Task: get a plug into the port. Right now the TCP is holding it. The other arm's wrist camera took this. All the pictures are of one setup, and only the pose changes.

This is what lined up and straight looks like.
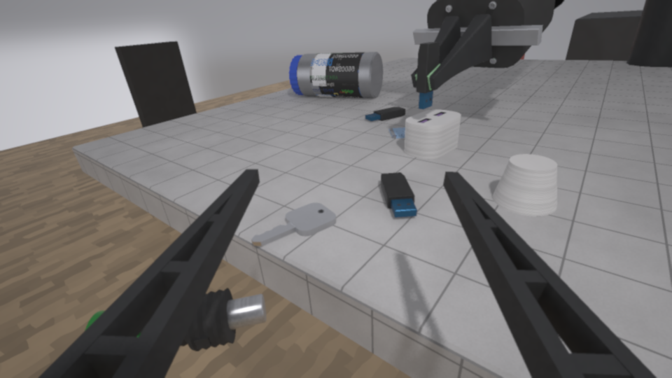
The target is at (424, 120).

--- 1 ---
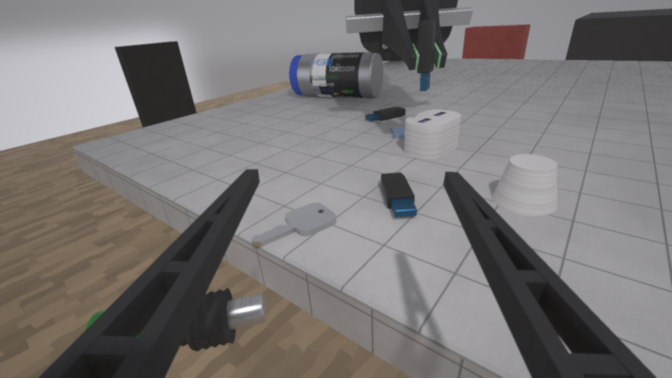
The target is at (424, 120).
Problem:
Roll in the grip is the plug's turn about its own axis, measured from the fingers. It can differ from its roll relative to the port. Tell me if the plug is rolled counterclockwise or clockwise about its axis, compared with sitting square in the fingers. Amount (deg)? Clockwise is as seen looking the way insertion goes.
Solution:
Clockwise, 28°

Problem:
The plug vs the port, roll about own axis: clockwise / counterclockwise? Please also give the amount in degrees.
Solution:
Counterclockwise, 20°

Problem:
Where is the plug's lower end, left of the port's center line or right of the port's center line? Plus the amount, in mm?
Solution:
Left, 1.2 mm

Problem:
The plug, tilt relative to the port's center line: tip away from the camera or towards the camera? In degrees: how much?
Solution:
Towards, 2°
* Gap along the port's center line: 24.0 mm

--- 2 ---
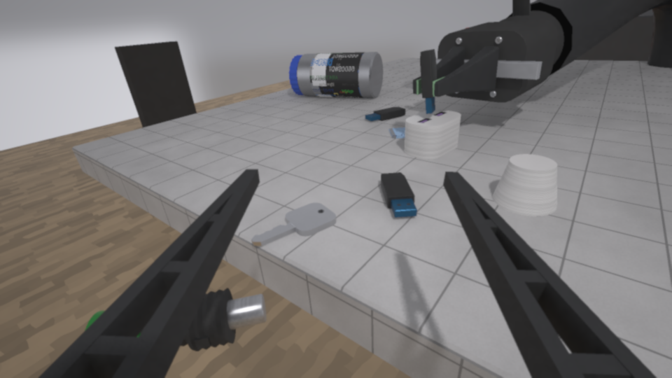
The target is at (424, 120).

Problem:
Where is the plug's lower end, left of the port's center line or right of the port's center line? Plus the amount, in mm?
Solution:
Right, 4.2 mm

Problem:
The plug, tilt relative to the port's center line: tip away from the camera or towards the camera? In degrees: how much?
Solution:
Towards, 3°
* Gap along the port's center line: 4.8 mm

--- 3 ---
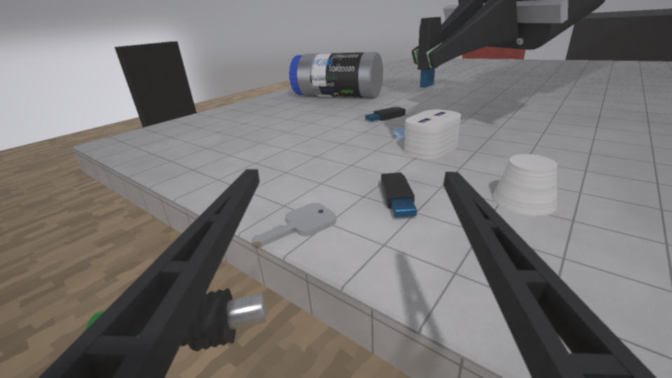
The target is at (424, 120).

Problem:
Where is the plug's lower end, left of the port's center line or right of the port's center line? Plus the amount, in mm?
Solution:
Right, 0.1 mm

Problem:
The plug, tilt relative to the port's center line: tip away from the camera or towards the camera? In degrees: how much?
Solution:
0°
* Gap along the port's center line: 25.4 mm

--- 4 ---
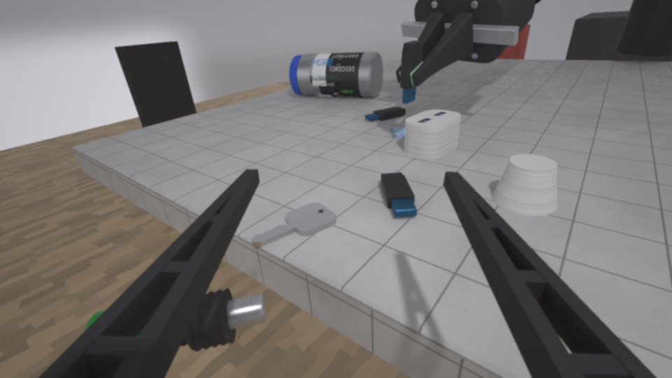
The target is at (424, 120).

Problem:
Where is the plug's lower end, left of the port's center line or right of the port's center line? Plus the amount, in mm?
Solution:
Left, 12.8 mm

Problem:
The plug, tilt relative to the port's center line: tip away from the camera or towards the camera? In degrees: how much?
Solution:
Away, 5°
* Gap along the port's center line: 10.2 mm

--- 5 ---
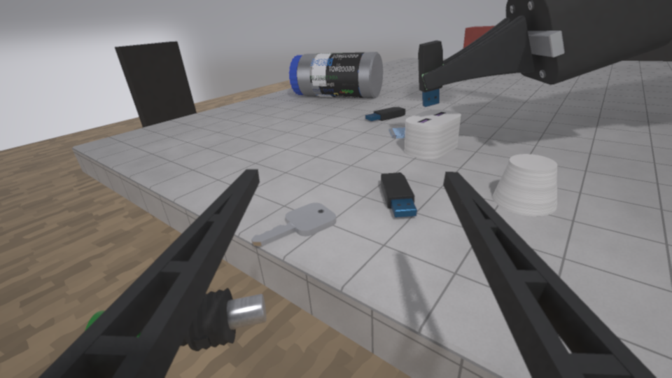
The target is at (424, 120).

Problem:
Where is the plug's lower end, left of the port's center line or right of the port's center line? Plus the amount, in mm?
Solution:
Right, 3.9 mm

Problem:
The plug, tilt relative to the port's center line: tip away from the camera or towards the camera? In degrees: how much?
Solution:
Away, 7°
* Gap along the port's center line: 10.3 mm

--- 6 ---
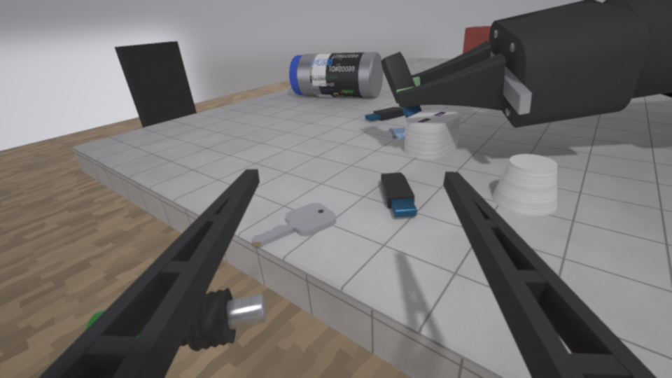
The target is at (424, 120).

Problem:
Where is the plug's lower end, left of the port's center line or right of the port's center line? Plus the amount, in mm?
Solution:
Left, 7.8 mm

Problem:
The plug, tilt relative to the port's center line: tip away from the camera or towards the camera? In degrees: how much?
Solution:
Towards, 15°
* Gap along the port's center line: 8.0 mm

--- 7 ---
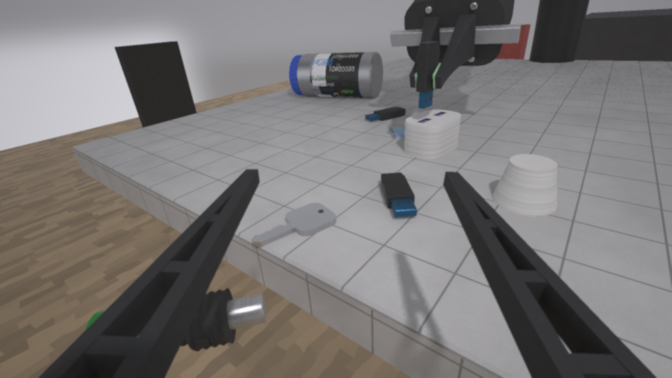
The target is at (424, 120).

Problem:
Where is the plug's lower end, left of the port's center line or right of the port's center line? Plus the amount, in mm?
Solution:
0.0 mm

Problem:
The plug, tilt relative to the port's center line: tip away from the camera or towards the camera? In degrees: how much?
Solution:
0°
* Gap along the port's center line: 10.5 mm
